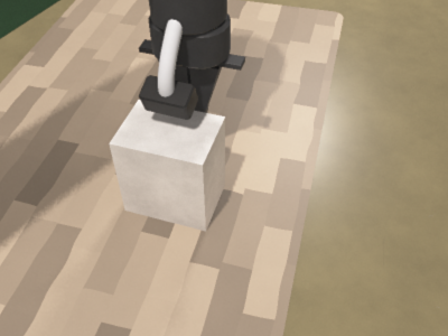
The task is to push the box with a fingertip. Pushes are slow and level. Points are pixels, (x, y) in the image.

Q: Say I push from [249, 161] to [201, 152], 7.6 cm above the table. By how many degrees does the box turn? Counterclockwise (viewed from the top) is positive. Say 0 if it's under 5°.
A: 0
